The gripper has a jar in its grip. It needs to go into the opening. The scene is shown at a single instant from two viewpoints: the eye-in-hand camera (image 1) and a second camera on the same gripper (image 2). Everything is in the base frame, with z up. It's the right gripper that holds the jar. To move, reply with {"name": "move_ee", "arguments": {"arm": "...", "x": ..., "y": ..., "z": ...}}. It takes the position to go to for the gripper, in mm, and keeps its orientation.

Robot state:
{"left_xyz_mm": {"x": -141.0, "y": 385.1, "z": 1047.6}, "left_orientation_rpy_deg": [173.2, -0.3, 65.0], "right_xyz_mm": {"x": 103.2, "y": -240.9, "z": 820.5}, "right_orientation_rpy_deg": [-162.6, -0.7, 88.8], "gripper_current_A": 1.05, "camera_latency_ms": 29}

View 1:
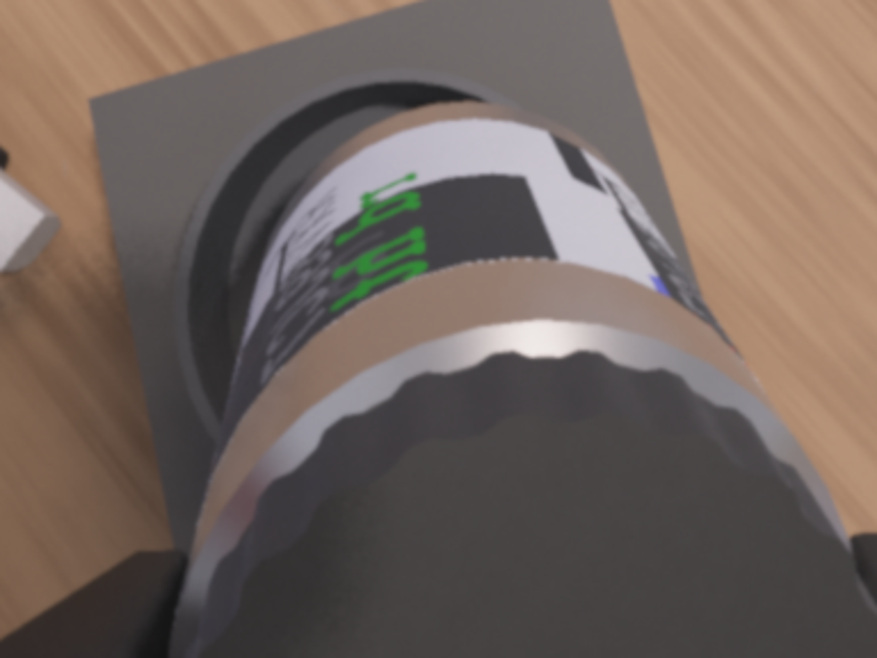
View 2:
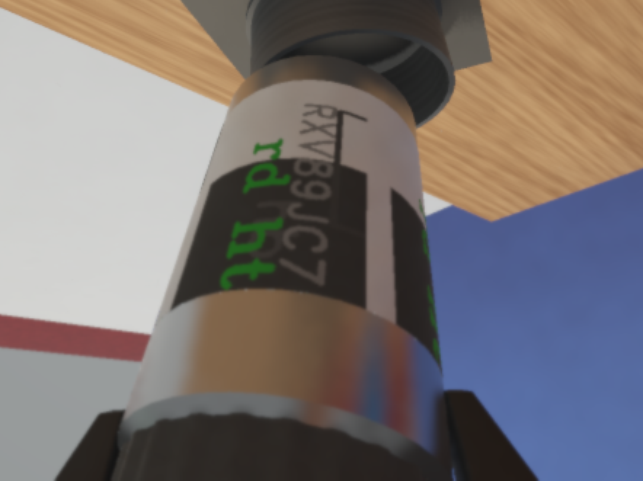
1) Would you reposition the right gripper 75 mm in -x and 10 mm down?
{"name": "move_ee", "arguments": {"arm": "right", "x": 28.2, "y": -240.9, "z": 810.5}}

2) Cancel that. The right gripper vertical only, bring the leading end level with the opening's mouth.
{"name": "move_ee", "arguments": {"arm": "right", "x": 103.2, "y": -240.9, "z": 808.6}}
